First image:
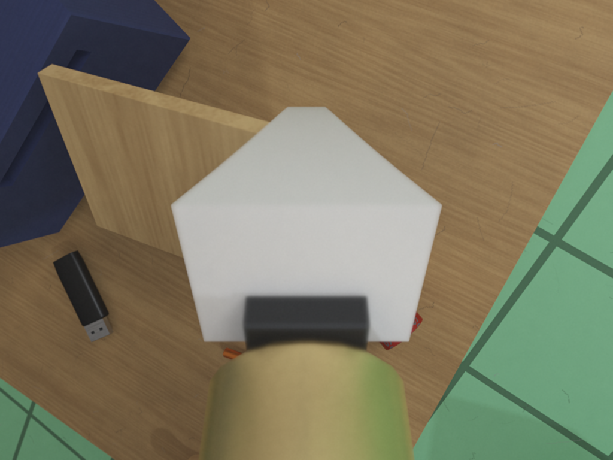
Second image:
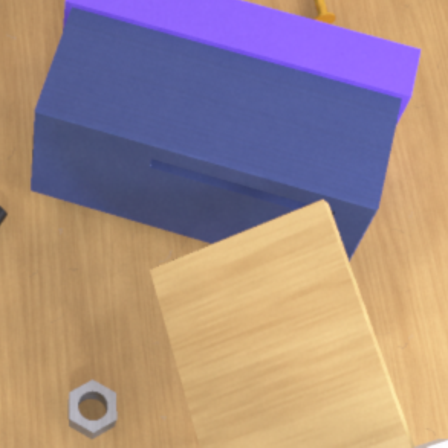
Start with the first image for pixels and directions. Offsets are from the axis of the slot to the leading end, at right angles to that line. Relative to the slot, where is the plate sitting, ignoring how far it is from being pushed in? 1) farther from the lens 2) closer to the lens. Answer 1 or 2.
2

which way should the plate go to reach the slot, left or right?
left

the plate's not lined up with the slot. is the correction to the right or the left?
to the left

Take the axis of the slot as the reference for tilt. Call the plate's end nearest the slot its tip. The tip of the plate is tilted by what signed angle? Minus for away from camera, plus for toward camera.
-19°

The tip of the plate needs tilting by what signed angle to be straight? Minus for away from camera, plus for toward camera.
+19°

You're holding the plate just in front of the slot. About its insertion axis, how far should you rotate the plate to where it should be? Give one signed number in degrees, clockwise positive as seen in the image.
+30°

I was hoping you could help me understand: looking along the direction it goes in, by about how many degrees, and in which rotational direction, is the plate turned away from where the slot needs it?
30° counterclockwise

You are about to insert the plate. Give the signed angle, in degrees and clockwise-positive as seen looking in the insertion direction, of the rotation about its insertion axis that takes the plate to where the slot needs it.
+30°

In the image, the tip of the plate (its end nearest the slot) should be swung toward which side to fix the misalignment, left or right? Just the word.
right
